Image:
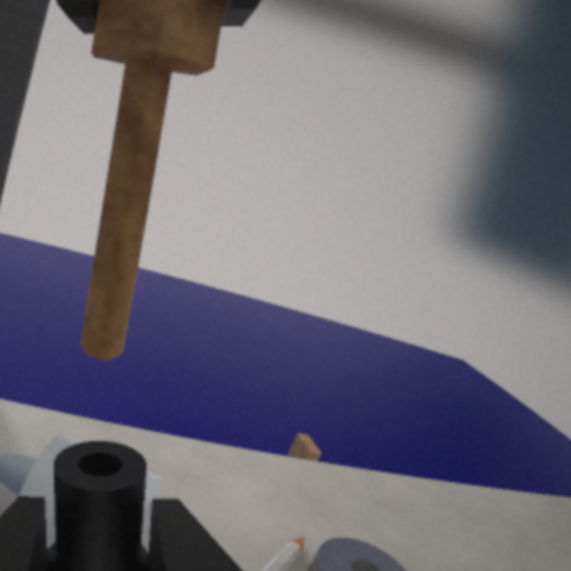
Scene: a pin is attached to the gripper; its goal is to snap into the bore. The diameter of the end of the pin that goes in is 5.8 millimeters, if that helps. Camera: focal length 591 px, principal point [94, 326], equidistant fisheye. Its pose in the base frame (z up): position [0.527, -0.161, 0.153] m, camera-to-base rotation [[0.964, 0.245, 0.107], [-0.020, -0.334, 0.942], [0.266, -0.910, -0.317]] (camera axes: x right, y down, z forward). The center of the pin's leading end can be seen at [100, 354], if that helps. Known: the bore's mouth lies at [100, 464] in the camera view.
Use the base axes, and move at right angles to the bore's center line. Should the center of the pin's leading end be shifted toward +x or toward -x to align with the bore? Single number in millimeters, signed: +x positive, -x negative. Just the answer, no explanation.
0

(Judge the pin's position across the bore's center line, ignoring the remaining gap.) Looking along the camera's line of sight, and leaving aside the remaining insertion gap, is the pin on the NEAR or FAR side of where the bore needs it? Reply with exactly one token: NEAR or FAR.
FAR

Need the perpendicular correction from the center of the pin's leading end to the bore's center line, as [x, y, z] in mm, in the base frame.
[0.1, -4.6, 0.0]

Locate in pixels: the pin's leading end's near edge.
[100, 359]

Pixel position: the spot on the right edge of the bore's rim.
[122, 464]

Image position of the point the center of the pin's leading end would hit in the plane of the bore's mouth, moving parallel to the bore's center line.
[98, 447]

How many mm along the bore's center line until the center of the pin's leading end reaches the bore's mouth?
15 mm

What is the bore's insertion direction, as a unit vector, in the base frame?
[0.25, 0.00, -0.97]

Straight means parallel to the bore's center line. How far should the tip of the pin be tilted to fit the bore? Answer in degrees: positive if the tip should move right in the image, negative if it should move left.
+8°

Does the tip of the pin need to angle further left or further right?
Further right

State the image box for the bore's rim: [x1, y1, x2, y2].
[77, 452, 122, 476]
